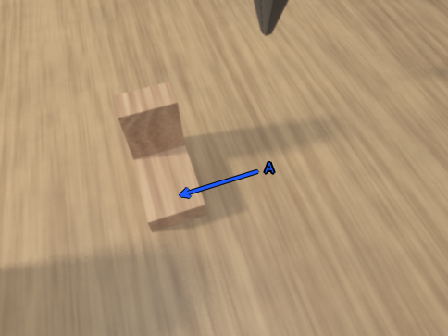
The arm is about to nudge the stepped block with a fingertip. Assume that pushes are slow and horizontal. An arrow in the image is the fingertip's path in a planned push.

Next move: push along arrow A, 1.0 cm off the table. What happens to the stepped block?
It slides, and turns clockwise by about 20° (seen from above).
